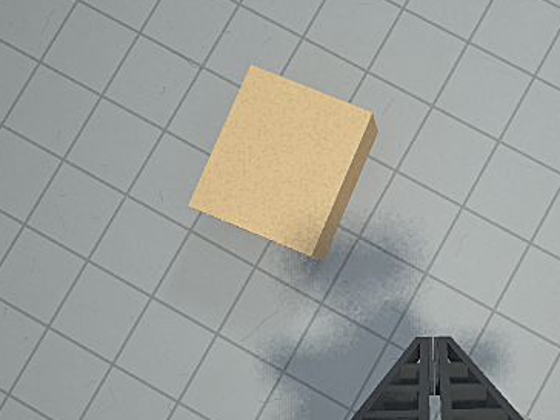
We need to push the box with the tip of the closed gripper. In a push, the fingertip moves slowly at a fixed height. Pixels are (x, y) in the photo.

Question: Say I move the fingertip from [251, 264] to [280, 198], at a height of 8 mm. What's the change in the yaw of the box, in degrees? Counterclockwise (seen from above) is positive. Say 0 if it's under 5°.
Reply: 0
